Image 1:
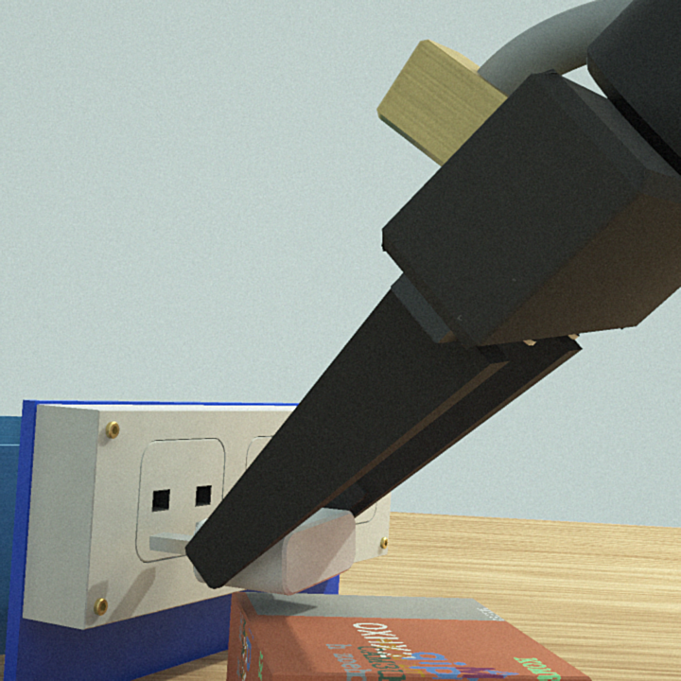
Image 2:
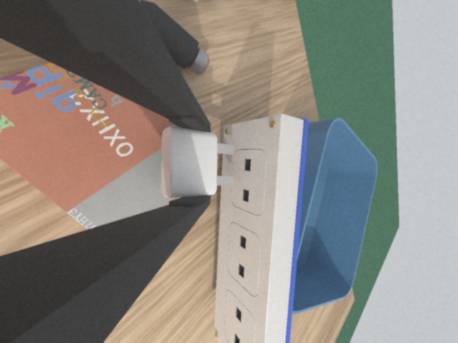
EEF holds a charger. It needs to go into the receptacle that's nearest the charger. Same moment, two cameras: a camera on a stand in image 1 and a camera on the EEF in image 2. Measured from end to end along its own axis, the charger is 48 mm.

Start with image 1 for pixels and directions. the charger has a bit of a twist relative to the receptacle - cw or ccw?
ccw
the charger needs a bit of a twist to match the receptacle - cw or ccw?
cw
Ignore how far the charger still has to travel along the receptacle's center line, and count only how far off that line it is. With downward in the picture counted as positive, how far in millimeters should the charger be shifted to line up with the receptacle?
-10 mm
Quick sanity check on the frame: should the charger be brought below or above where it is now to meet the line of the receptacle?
Above
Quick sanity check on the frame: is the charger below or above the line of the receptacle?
Below
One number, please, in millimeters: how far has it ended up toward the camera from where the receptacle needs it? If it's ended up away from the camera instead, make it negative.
+9 mm
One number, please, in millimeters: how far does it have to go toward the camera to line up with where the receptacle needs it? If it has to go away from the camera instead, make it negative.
-9 mm
